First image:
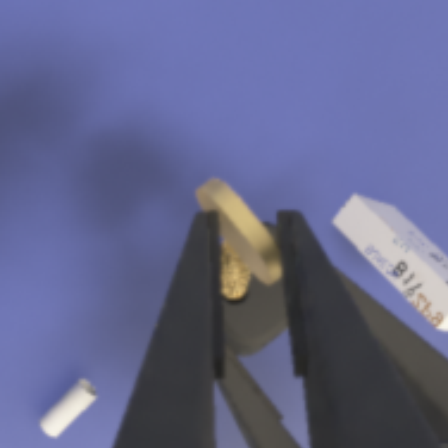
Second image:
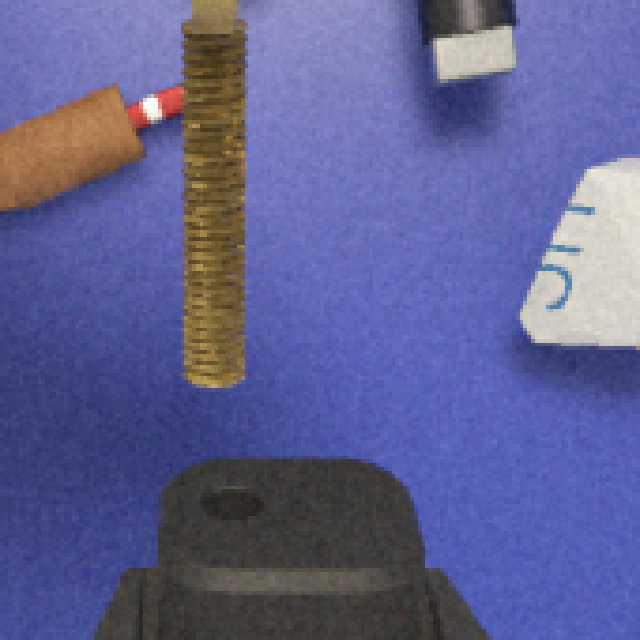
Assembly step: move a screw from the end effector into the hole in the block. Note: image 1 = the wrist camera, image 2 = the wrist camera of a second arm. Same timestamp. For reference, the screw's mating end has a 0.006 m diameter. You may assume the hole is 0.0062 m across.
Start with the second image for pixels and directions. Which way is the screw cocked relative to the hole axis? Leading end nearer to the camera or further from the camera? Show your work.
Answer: If it were straight, the screw would be seen about 64° from end-on
It's seen about 67° from end-on
Its tail end leans 67 - 64 = 3° further from the camera, so its leading end points nearer to the camera
Final answer: Nearer
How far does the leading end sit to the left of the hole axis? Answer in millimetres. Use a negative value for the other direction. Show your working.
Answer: Leading end at [214, 376], hole at [233, 502]
Gap along the axis ≈ 14.1 mm
Pushed straight in, it lands at [213, 503]
Its miss has a component of 19.9 px to the left
Scale that way ≈ 9.91 px/mm
Offset = 19.9 / 9.91 = 2.0 mm
Final answer: 2.0
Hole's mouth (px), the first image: [234, 290]
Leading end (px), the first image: [233, 284]
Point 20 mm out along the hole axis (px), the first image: [241, 272]
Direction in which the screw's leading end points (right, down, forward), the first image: [0.00, 0.32, 0.95]
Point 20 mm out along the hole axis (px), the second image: [236, 318]
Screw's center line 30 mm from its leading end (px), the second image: [214, 48]
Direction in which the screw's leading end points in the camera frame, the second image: [0.00, 0.88, 0.48]
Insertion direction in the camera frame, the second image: [0.00, 0.85, 0.53]
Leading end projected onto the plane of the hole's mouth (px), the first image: [228, 296]
